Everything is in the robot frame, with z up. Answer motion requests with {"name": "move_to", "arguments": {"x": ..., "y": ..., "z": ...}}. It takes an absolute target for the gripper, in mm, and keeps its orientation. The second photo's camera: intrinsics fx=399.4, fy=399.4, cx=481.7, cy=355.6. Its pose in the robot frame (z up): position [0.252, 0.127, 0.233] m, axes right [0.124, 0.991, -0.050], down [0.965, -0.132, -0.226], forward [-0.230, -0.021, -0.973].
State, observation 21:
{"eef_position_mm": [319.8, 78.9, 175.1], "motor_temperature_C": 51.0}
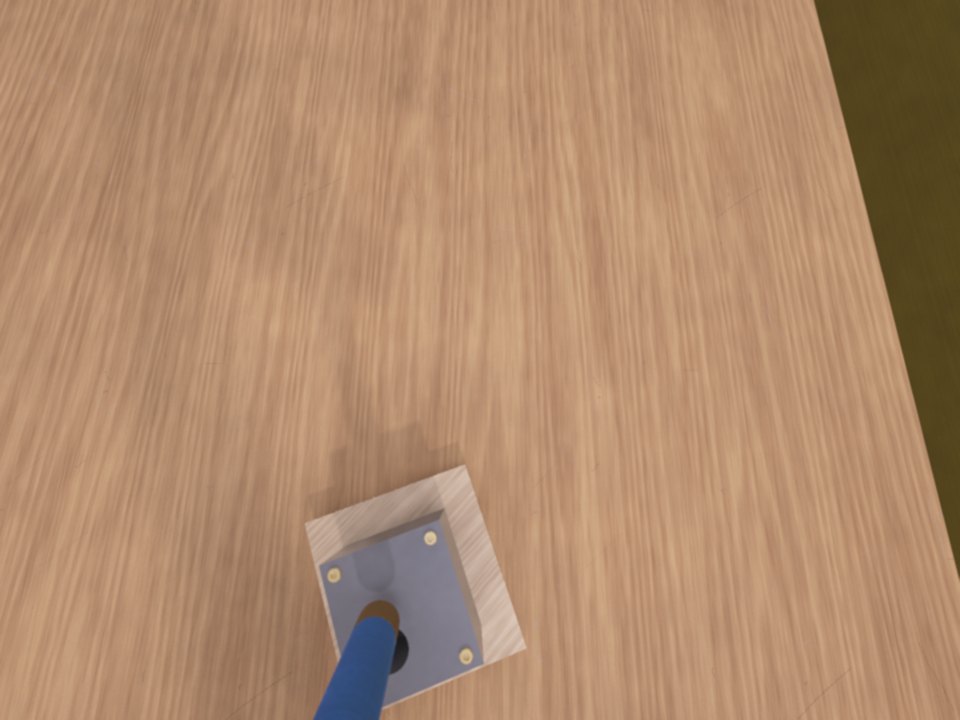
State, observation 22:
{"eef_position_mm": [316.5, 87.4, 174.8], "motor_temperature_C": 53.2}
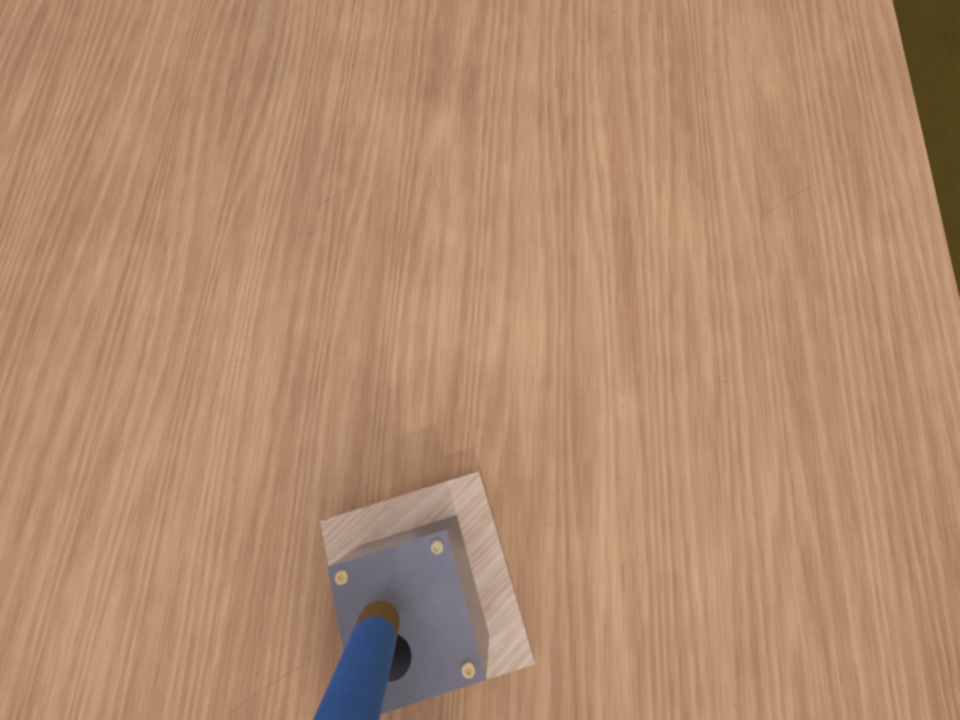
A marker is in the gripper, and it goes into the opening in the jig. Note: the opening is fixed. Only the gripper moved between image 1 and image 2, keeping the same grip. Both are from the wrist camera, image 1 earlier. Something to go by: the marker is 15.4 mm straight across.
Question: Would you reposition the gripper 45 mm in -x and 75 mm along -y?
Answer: {"name": "move_to", "arguments": {"x": 271.5, "y": 12.4, "z": 174.8}}
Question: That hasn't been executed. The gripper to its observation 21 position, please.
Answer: {"name": "move_to", "arguments": {"x": 319.8, "y": 78.9, "z": 175.1}}
